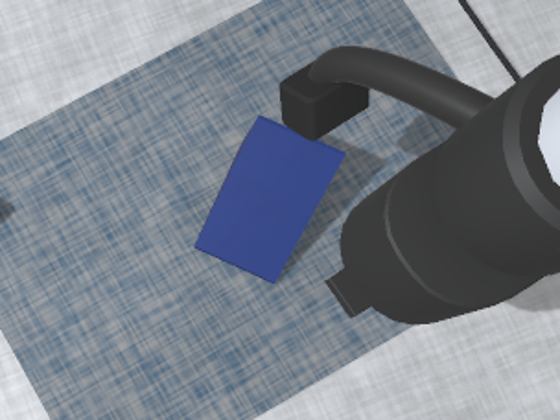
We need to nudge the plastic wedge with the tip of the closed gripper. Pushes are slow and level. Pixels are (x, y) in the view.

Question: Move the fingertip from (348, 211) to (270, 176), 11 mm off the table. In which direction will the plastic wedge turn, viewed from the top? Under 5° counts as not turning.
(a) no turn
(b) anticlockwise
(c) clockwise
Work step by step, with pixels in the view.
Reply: In the view, it goes mostly left.
The center of mass is at (270, 190).
The push's line passes above the center of mass.
Pushing left, above the center of mass, turns it counterclockwise.
Answer: b
